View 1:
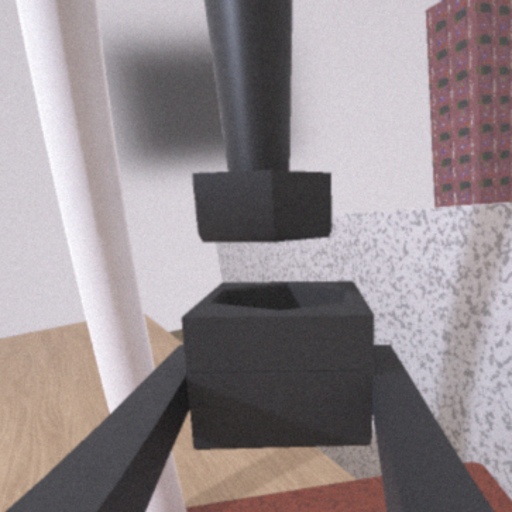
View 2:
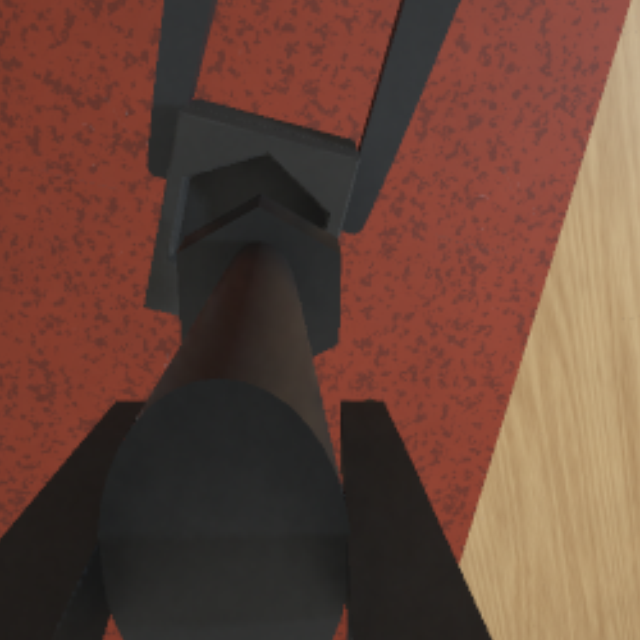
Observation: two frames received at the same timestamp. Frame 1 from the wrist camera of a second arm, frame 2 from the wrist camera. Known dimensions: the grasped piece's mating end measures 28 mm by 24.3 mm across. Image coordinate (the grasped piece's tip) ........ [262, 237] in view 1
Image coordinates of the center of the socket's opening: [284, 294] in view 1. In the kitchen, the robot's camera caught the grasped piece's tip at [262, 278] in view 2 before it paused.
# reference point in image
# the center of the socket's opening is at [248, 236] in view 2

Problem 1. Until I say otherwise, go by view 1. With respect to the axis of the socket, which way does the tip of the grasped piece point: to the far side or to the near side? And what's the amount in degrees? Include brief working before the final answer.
If it were straight, the grasped piece would be seen about 87° from end-on
It's seen about 86° from end-on
Its back end leans 87 - 86 = 1° to the near side, so its tip points to the far side
So: far side, 1°
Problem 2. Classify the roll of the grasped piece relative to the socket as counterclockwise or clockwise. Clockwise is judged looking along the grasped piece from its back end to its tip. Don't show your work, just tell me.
counterclockwise
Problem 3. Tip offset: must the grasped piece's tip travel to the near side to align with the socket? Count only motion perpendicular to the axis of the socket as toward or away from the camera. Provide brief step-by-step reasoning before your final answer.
View 1: tip at [262, 237], socket at [284, 294]
View 2: tip at [262, 278], socket at [248, 236]
Let g be the gap along the axis, d the offset away from view 1's camera, and s the offset to the right in view 1
s ≈ -3.7 mm
In view 1 it looks 11.2 mm out along the axis: 0.98 g + 0.18 d = 11.2
In view 2 it looks 5.7 mm out along the axis: 0.25 g + 0.96 d + 0.14 s = 5.7
Solving: g = 10.8 mm, d = 3.7 mm
So: yes
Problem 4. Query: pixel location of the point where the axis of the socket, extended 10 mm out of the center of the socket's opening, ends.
[282, 242]
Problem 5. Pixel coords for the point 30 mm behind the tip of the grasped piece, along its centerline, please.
[252, 65]
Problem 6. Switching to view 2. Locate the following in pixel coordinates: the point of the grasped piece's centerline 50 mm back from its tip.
[245, 407]
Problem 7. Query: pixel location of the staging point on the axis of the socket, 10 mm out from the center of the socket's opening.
[243, 251]
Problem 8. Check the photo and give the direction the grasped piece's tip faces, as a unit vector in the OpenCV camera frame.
[-0.04, -0.40, 0.92]
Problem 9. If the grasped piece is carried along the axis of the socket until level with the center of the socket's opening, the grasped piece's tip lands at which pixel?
[266, 260]
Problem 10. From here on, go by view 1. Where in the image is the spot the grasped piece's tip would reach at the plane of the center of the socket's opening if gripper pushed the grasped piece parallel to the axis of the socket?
[265, 291]
